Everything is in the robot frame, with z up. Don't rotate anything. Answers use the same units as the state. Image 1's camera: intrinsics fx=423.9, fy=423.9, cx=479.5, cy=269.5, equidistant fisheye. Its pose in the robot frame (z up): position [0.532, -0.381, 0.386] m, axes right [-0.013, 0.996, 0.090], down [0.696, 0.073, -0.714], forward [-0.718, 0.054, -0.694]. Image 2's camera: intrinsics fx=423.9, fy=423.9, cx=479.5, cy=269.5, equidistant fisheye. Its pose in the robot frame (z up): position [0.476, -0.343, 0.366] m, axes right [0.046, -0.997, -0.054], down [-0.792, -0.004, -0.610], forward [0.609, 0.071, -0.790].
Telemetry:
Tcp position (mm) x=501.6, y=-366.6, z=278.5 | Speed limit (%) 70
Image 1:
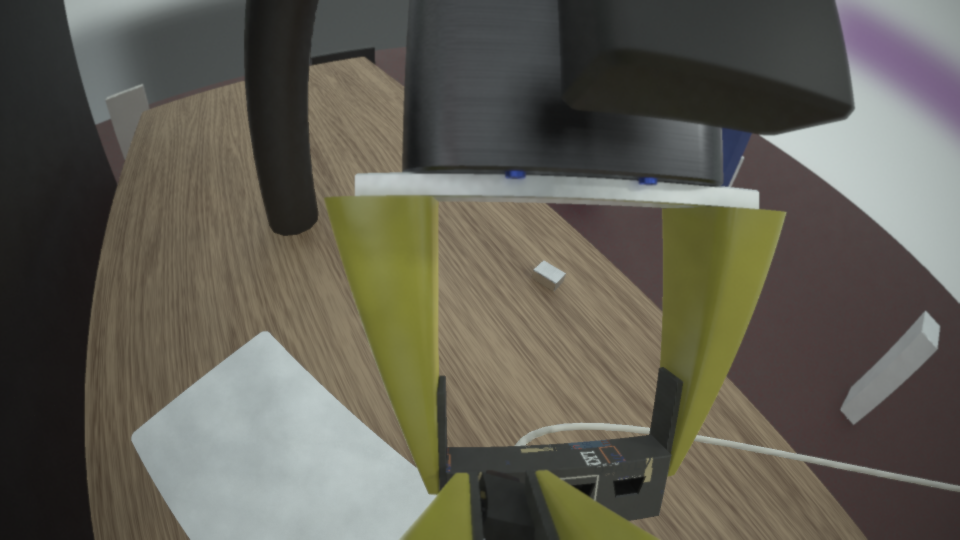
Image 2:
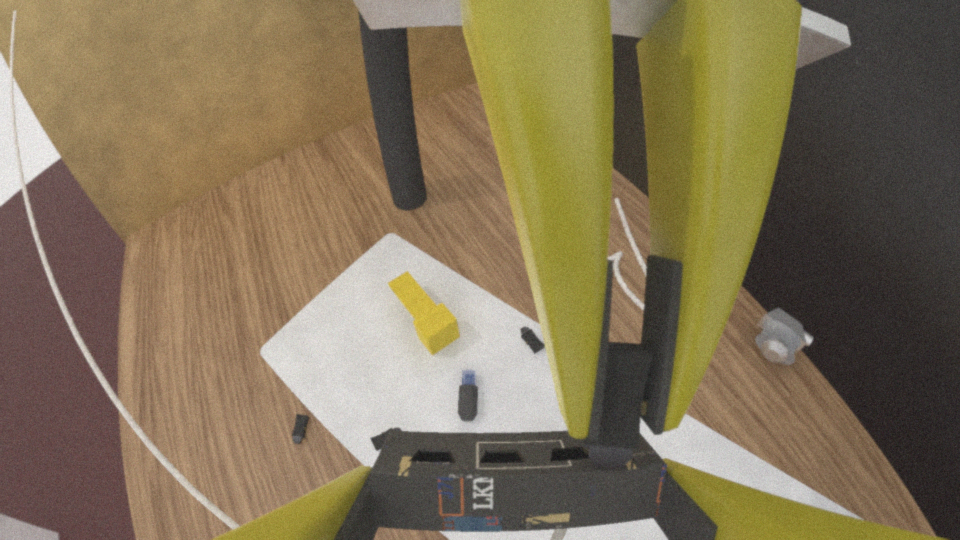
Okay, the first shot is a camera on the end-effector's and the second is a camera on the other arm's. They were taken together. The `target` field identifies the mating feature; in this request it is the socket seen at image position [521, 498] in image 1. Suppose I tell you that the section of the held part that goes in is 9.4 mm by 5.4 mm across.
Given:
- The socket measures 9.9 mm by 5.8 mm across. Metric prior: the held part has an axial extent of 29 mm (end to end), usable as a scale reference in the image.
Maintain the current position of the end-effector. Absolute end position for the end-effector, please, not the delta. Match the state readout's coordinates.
x=501.6, y=-366.6, z=278.5
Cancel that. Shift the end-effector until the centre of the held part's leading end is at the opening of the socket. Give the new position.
x=506.3, y=-358.9, z=272.0
